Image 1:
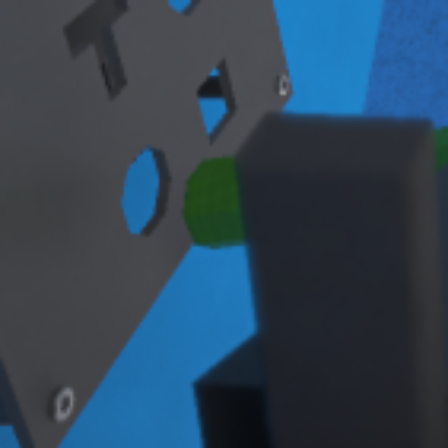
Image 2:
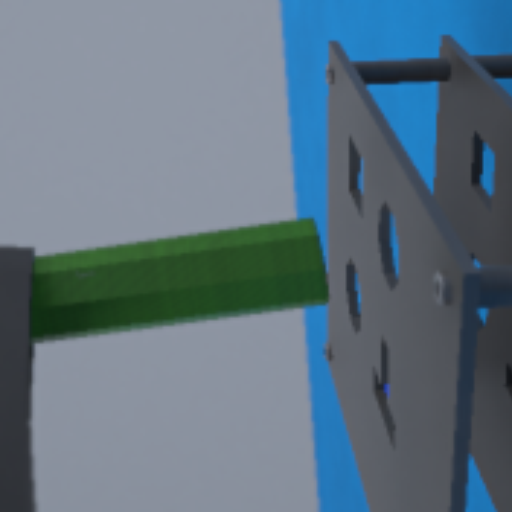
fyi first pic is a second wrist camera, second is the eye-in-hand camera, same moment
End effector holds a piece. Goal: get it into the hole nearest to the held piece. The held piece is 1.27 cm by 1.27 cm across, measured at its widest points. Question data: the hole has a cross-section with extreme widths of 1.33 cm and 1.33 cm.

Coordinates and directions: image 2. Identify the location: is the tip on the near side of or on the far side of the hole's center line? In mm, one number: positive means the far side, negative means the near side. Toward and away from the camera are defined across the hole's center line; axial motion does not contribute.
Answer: -3
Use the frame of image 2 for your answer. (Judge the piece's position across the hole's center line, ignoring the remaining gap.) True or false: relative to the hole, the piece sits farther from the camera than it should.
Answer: False
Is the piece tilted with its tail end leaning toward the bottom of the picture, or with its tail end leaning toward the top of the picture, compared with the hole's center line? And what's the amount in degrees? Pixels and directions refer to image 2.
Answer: down, 6°
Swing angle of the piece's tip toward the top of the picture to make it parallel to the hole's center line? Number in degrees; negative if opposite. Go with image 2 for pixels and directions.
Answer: -6
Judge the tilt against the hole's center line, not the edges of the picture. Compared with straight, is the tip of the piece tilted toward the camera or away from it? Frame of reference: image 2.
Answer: The tip is tilted 4° toward the camera.
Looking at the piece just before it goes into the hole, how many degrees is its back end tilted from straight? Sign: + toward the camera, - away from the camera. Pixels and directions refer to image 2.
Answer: -4°
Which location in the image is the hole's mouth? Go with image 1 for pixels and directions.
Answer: (147, 190)
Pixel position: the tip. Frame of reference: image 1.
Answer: (206, 204)
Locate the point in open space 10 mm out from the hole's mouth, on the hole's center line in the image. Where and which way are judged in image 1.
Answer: (209, 189)
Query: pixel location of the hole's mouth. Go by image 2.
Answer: (388, 246)
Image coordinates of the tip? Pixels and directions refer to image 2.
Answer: (321, 260)
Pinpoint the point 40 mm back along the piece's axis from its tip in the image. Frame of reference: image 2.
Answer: (71, 295)
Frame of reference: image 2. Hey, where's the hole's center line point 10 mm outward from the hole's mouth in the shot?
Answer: (325, 248)
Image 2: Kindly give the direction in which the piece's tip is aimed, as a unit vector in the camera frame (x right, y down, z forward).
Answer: [0.98, -0.16, -0.10]
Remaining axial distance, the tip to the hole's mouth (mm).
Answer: 11 mm
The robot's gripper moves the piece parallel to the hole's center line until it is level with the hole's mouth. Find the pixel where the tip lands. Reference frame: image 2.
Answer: (393, 257)
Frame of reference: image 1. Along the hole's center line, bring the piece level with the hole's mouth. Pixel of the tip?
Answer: (135, 206)
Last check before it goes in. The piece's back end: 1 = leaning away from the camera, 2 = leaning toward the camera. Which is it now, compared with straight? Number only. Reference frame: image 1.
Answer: 2
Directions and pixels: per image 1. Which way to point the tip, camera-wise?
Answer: Toward the camera.
